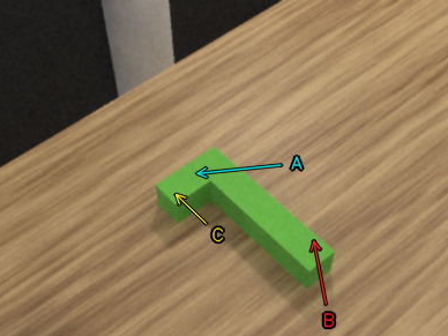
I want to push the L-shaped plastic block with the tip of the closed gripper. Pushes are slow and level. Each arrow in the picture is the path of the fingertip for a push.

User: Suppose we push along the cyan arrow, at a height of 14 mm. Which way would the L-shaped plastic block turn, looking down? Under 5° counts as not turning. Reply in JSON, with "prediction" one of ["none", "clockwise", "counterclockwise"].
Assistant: {"prediction": "counterclockwise"}
